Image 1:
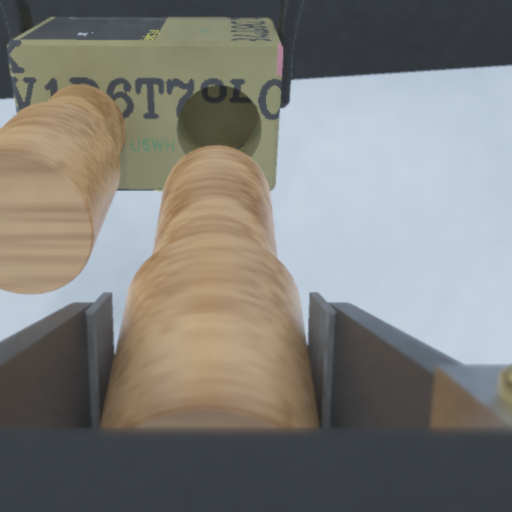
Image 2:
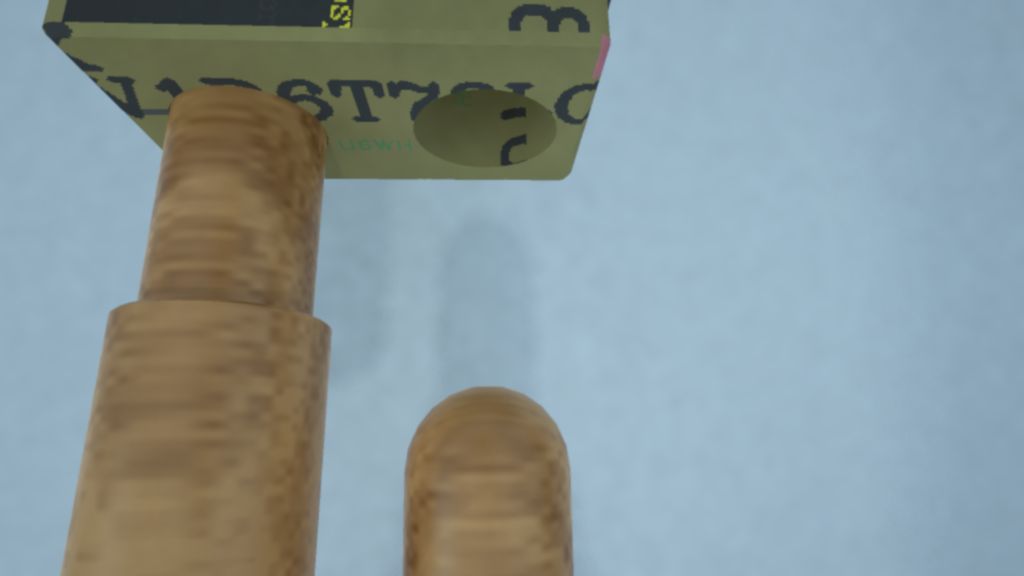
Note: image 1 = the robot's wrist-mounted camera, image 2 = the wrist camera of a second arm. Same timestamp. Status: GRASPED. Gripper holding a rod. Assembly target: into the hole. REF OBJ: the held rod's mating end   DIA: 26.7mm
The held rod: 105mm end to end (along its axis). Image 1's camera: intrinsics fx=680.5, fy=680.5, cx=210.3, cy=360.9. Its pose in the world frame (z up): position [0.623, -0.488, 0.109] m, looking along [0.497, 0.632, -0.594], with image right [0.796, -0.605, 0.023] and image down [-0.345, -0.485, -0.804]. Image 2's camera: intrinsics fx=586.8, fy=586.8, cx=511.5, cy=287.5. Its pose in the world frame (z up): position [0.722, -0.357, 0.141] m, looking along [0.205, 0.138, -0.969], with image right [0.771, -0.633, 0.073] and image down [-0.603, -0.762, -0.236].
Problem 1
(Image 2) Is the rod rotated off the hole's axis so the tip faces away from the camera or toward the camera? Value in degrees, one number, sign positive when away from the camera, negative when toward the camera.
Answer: -6
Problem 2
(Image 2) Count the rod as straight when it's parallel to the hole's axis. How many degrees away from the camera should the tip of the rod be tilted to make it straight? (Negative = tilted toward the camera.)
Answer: 6°
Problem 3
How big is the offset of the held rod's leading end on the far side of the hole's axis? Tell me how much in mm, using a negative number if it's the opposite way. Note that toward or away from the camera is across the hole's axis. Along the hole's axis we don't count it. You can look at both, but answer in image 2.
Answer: 0.1
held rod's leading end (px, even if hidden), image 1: (217, 179)
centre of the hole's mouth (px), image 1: (219, 130)
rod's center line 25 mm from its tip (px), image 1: (215, 225)
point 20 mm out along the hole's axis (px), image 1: (218, 148)
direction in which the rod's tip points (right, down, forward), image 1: [0.02, -0.63, 0.78]
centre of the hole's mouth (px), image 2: (485, 132)
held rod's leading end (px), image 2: (487, 386)
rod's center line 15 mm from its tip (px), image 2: (487, 480)
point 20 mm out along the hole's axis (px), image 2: (486, 230)
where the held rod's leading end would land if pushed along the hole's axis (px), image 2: (485, 133)
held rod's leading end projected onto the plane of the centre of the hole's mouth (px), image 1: (219, 130)
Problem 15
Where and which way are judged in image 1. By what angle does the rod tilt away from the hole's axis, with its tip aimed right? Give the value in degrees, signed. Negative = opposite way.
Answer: 0
